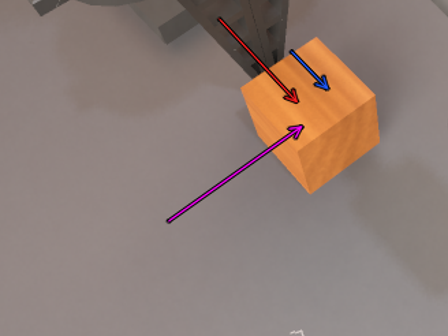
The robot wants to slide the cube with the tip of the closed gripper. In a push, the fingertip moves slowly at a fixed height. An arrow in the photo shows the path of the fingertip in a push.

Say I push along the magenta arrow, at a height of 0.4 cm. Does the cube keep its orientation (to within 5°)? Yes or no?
No
